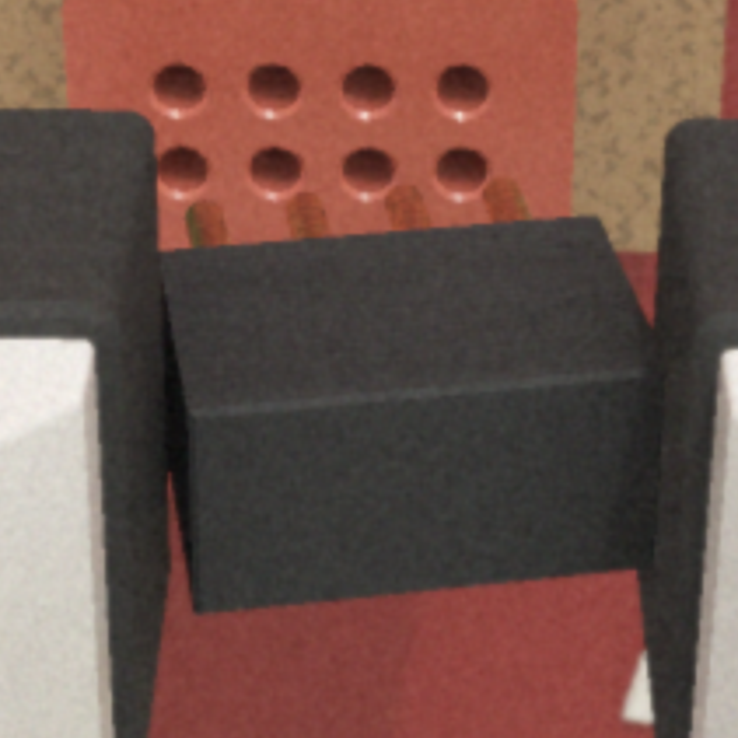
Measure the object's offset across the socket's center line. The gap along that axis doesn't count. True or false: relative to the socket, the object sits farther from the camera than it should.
True

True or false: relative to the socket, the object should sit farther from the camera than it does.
False

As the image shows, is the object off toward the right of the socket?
Yes

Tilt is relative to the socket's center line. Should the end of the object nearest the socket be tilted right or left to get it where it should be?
right

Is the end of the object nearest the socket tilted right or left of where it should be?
left
